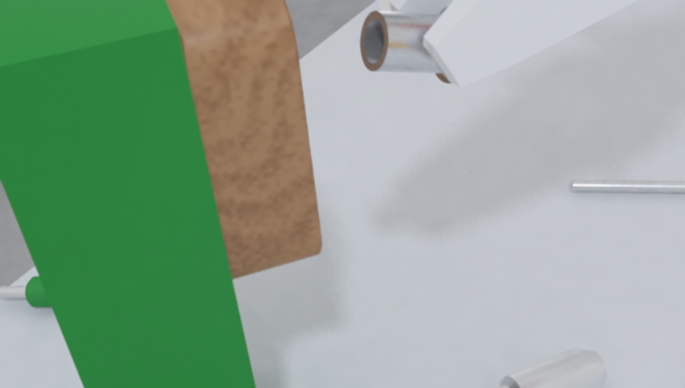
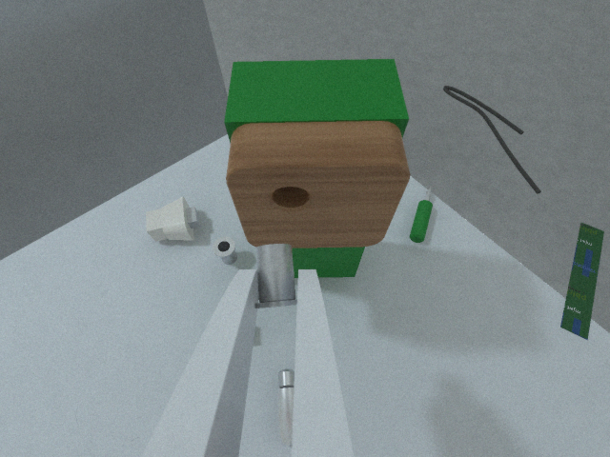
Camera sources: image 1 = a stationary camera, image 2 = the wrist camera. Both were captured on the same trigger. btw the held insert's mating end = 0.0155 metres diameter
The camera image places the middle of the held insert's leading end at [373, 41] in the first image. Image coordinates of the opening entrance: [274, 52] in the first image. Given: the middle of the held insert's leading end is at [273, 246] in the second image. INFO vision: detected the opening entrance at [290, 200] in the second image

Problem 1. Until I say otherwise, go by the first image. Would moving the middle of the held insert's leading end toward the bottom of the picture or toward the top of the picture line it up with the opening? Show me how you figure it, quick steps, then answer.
Tip at [373, 41], opening at [274, 52]
Gap along the axis ≈ 24.9 mm
Pushed straight in, it lands at [281, 63]
Its miss has a component of 11.9 px toward the bottom of the picture
Scale that way ≈ 3.98 px/mm
Offset = 11.9 / 3.98 = 3.0 mm
=> up
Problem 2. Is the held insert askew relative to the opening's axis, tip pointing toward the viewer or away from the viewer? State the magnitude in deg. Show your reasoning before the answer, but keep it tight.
Tip at [373, 41]
10 mm back along its center line: [407, 42]
If it were straight, that would be at [409, 32]
The difference has a component of 2.6 px away from the viewer
At about 1.26 px/mm, that's 2.6 / 1.26 = 2.1 mm
Its tail end leans asin(2.1 / 10) = 12° that way, so its tip points toward the viewer
=> toward, 12°
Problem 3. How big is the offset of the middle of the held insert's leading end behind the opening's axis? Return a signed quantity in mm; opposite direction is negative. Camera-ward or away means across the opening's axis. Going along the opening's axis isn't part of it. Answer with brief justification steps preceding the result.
The first image: tip at [373, 41], opening at [274, 52]
The second image: tip at [273, 246], opening at [290, 200]
Let g be the gap along the axis, d the offset away from the first image's camera, and s the offset downward in the first image
s ≈ 3.0 mm
In the first image it looks 25.7 mm out along the axis: 0.98 g - 0.18 d = 25.7
In the second image it looks -7.2 mm across the axis (right is positive): 0.91 d - 0.42 s = -7.2
Solving: g = 25.0 mm, d = -6.5 mm
=> -6.5
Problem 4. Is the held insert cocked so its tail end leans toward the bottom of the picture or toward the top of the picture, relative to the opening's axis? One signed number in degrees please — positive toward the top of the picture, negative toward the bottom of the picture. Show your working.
Tip at [373, 41]
10 mm back along its center line: [407, 42]
If it were straight, that would be at [409, 32]
The difference has a component of 9.1 px toward the bottom of the picture
At about 3.87 px/mm, that's 9.1 / 3.87 = 2.4 mm
Its tail end leans asin(2.4 / 10) = 14° that way, so its tip points toward the top of the picture
=> -14
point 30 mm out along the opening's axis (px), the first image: [382, 27]
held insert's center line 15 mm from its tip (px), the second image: [276, 281]
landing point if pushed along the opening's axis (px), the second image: [275, 199]
